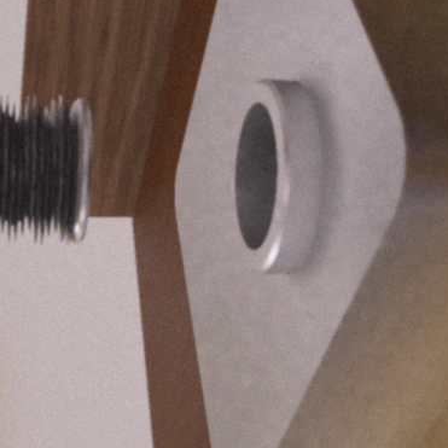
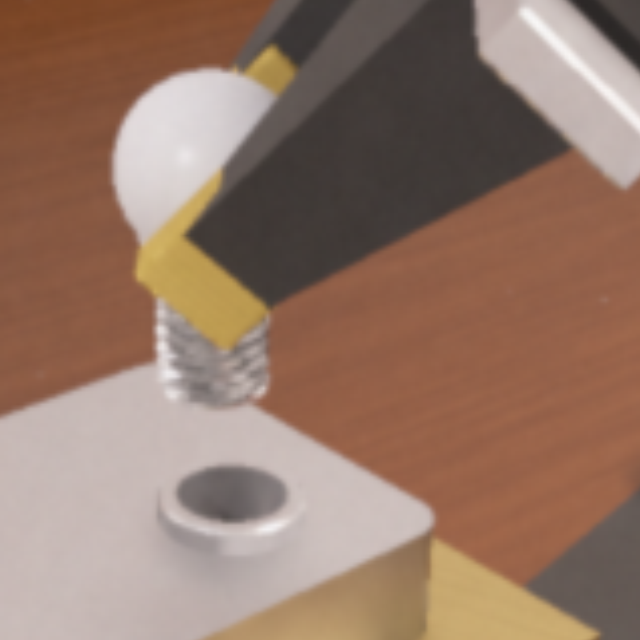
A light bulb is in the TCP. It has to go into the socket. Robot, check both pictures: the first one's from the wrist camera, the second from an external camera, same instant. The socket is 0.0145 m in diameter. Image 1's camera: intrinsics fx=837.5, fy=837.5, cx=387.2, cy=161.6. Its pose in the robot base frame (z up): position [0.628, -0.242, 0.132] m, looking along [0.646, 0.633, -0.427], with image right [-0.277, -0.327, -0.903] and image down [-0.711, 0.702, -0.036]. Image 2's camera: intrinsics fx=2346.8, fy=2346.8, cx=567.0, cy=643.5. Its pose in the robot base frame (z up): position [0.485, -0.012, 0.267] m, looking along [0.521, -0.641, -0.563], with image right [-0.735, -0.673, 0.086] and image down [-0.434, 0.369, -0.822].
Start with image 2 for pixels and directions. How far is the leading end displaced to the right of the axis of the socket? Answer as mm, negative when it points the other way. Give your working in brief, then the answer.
Leading end at (213, 386), socket at (232, 493)
Gap along the axis ≈ 15.5 mm
Pushed straight in, it lands at (212, 492)
Its miss has a component of 19.6 px to the left
Scale that way ≈ 7.82 px/mm
Offset = 19.6 / 7.82 = 2.5 mm
Answer: -2.5
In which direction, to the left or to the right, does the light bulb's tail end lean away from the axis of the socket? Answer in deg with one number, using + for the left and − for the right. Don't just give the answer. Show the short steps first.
Leading end at (213, 386)
30 mm back along its center line: (213, 162)
If it were straight, that would be at (213, 162)
The difference has a component of 0.0 px to the left
At about 8.55 px/mm, that's 0.0 / 8.55 = 0.0 mm
Its tail end leans asin(0.0 / 30) = 0° that way
Answer: 0
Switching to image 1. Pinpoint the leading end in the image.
(84, 171)
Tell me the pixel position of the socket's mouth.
(254, 176)
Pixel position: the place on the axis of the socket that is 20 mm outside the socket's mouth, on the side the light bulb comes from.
(33, 169)
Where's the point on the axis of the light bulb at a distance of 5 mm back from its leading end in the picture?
(25, 169)
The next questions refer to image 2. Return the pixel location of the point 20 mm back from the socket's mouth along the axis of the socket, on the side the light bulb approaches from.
(233, 355)
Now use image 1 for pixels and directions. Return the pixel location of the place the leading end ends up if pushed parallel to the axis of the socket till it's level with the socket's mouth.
(247, 175)
